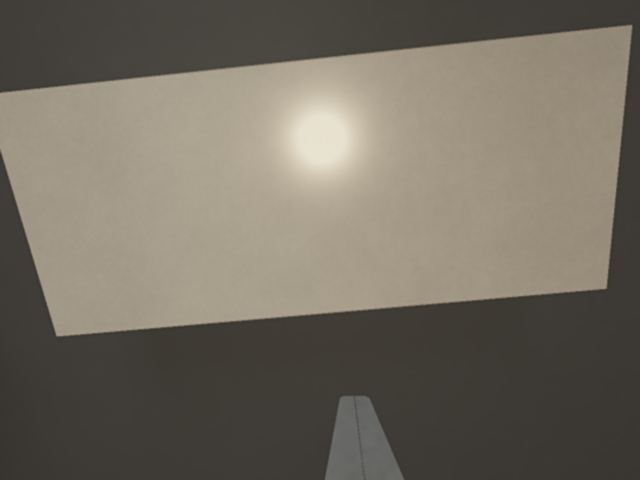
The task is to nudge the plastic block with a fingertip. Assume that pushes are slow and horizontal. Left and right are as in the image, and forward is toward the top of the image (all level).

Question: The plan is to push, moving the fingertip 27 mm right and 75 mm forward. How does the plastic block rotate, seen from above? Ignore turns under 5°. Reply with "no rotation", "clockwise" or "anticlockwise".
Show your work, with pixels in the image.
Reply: The push goes from (354, 401) to (458, 167).
In the image, it goes mostly up.
The center of mass is at (315, 186).
The push's line passes right of the center of mass.
Pushing up, right of the center of mass, turns it counterclockwise.
Answer: anticlockwise
